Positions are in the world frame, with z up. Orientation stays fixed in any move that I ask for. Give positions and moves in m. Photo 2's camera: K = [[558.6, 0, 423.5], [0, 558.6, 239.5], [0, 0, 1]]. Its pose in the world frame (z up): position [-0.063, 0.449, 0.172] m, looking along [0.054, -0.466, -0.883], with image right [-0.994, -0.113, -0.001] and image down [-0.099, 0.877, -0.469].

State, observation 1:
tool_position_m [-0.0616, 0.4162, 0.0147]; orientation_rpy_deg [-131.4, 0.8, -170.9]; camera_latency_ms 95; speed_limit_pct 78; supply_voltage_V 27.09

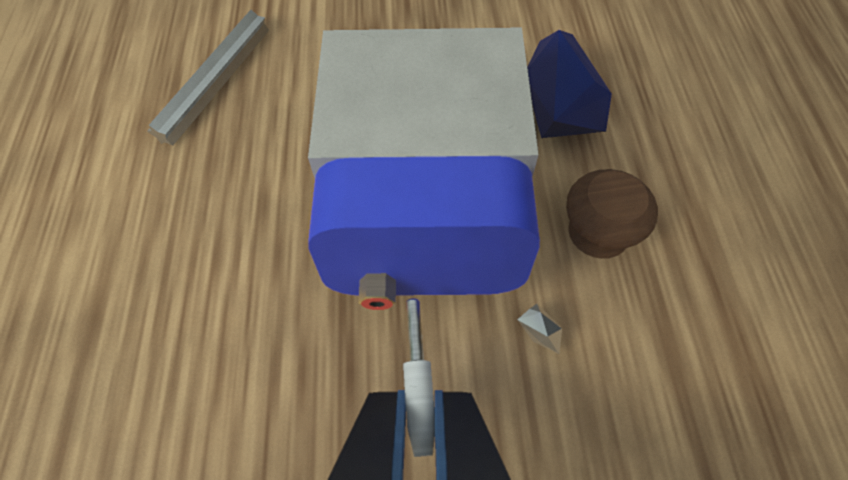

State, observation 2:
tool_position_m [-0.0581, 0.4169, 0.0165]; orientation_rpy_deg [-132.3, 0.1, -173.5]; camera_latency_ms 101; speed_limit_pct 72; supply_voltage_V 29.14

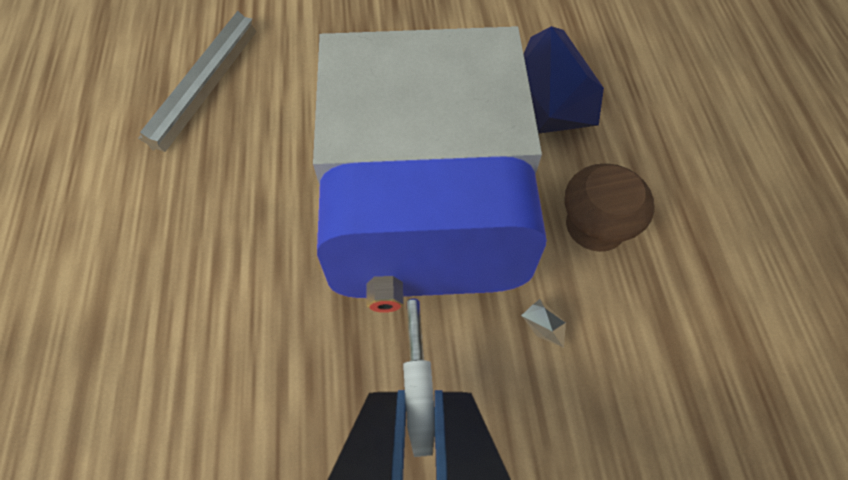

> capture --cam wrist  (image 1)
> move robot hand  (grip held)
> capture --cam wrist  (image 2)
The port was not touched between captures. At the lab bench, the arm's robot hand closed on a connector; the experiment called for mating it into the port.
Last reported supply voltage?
29.14 V
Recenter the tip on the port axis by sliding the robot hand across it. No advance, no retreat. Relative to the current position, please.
[0.0080, 0.0013, -0.0050]
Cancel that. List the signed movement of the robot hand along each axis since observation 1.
[0.0035, 0.0007, 0.0018]
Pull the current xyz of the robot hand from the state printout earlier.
[-0.0581, 0.4169, 0.0165]
